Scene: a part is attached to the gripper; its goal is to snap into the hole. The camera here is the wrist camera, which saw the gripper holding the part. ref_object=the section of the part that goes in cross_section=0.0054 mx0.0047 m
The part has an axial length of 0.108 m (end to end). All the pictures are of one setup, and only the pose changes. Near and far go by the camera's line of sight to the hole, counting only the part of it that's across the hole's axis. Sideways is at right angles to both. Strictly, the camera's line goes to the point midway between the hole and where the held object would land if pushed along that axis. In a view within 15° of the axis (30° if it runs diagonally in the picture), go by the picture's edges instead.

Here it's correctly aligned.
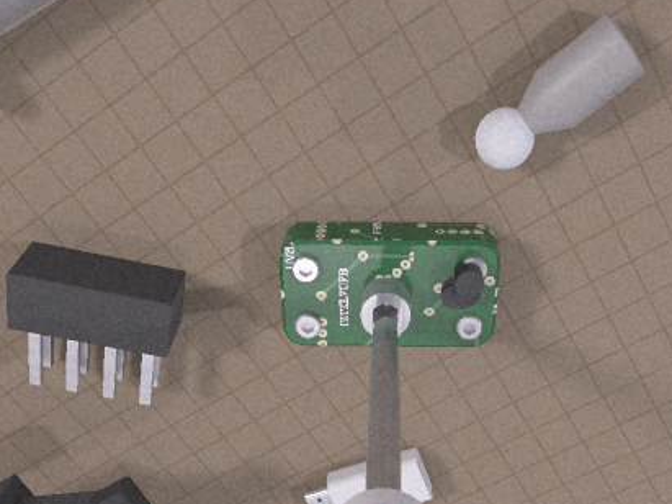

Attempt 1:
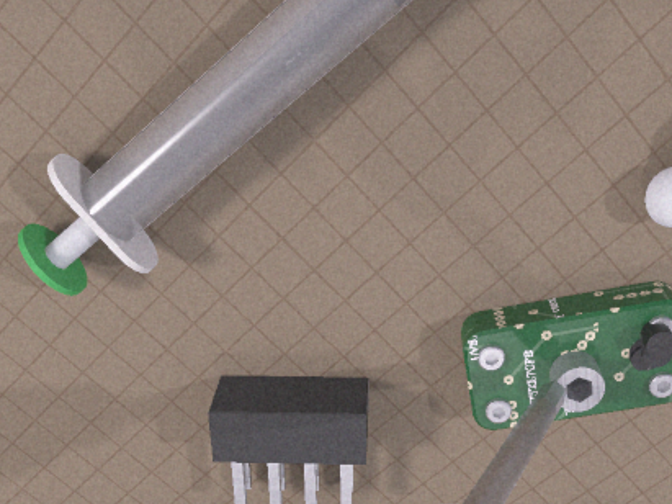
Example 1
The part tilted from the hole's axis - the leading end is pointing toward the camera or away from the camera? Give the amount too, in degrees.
away, 13.0°
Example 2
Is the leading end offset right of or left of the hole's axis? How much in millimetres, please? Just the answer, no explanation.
left, 4.8 mm
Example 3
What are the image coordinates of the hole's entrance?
(579, 390)
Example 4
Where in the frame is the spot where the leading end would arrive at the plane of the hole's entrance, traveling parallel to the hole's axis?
(551, 383)

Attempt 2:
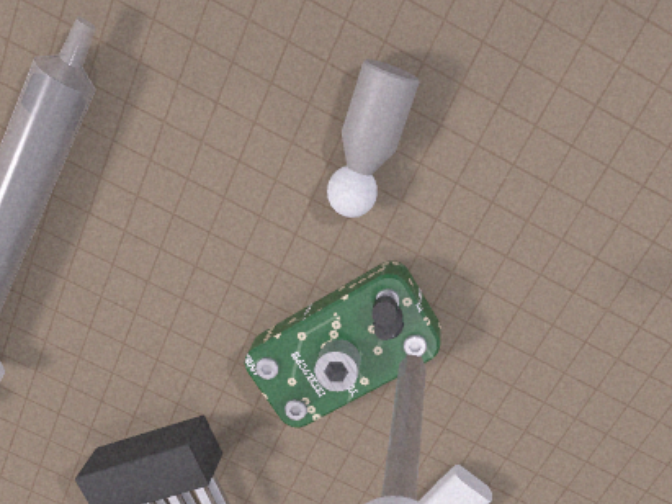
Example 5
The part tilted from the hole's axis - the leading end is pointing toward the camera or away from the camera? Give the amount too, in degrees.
0.0°
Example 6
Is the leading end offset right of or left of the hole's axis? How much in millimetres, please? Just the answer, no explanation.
right, 15.8 mm
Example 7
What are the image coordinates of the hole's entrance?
(336, 371)
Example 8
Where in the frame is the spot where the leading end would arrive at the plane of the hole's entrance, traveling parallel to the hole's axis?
(417, 320)

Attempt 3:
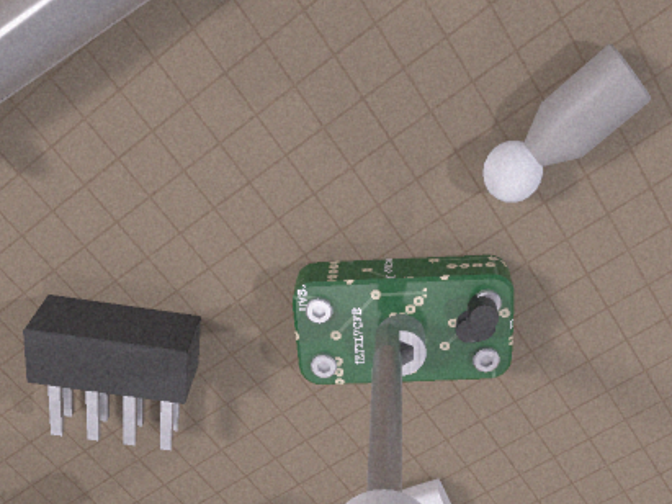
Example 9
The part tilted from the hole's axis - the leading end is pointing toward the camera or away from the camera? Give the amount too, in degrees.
away, 0.7°
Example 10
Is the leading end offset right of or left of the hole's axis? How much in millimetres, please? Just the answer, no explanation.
left, 2.6 mm
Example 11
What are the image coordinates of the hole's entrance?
(400, 353)
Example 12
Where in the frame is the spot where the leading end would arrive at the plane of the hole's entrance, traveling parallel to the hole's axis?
(387, 333)
